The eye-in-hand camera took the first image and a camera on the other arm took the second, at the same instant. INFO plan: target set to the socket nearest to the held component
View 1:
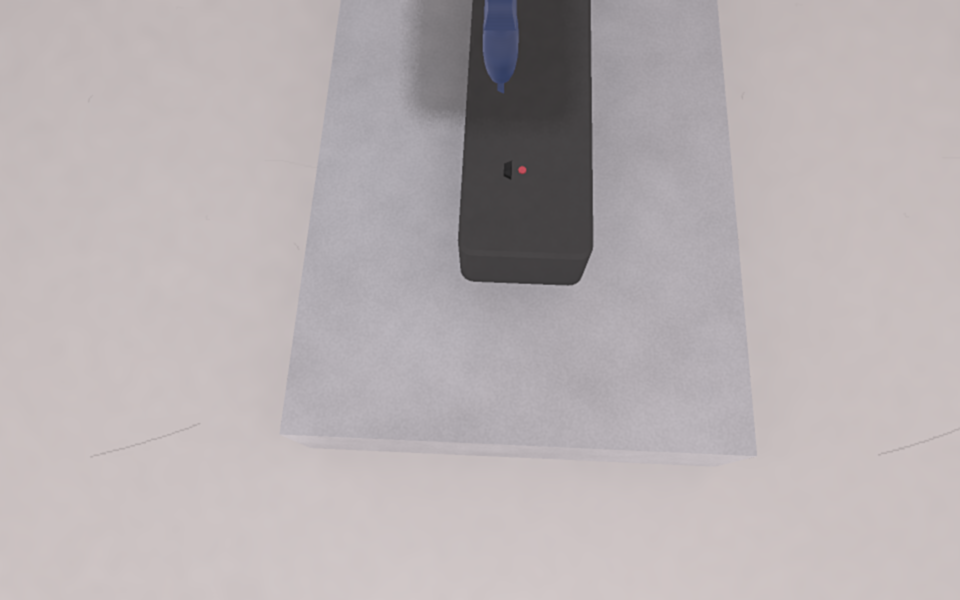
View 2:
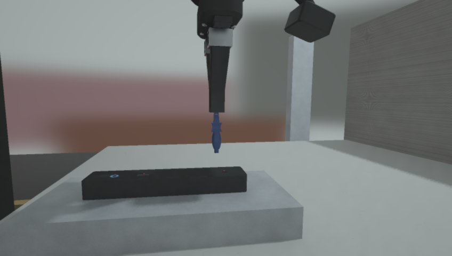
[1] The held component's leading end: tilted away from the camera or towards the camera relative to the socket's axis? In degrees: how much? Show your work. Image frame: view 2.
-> If it were straight, the held component would be seen about 78° from end-on
It's seen about 76° from end-on
Its upper end leans 78 - 76 = 2° towards the camera, so its leading end points away from the camera
Answer: 2° away
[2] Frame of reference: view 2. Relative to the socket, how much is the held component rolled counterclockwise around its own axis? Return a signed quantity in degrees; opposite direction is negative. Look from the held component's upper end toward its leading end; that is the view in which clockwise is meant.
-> +1
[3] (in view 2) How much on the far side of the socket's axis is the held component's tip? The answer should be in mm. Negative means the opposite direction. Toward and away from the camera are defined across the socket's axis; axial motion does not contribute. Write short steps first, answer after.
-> View 2: leading end at (216, 152), socket at (224, 171)
View 1: leading end at (500, 84), socket at (507, 169)
Let g be the gap along the axis, d the offset away from view 2's camera, and s the offset to the right in view 2
s ≈ -9.2 mm
In view 2 it looks 21.3 mm out along the axis: 0.96 g + 0.29 d = 21.3
In view 1 it looks -3.1 mm across the axis (right is positive): 0.99 d - 0.11 s = -3.1
Solving: g = 23.4 mm, d = -4.2 mm
Answer: -4.2
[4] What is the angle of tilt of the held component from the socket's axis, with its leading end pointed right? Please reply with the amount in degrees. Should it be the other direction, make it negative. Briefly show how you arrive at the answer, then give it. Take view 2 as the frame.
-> Leading end at (216, 152)
30 mm back along its center line: (216, 126)
If it were straight, that would be at (216, 126)
The difference has a component of 0.4 px left
At about 0.89 px/mm, that's 0.4 / 0.89 = 0.4 mm
Its upper end leans asin(0.4 / 30) = 1° that way, so its leading end points right
Answer: +1
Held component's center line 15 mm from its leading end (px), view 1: (500, 40)
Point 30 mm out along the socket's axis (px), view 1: (512, 103)
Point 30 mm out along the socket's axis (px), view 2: (224, 146)
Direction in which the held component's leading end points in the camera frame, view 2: [0.01, 0.99, 0.14]
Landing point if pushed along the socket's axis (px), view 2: (216, 173)
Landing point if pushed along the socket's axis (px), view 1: (498, 138)
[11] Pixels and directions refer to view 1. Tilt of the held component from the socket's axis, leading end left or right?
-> Right
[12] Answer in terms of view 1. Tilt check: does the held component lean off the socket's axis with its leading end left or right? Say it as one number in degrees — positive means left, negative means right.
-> -2
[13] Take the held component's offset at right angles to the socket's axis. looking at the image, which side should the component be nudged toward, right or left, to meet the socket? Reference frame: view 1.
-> right
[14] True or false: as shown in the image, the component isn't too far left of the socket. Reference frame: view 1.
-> False
